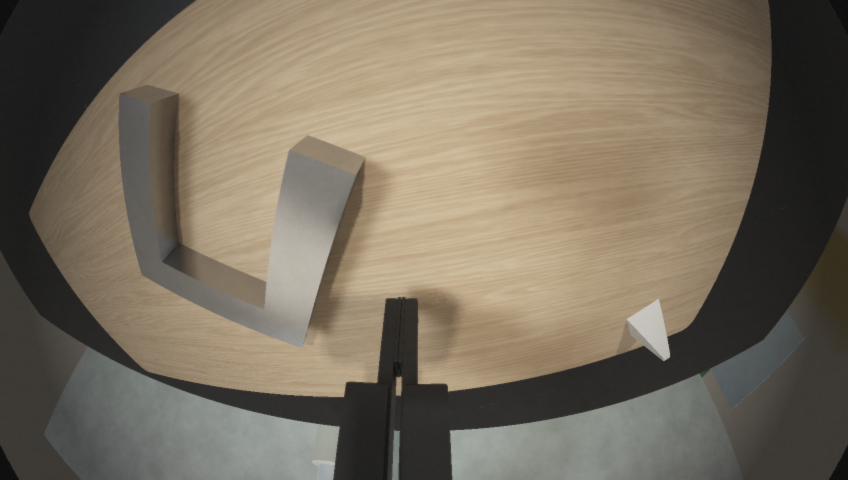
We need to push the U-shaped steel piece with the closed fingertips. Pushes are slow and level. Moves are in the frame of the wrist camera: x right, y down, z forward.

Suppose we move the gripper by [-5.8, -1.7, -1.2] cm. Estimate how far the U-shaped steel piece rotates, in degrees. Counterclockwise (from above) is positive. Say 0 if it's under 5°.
0
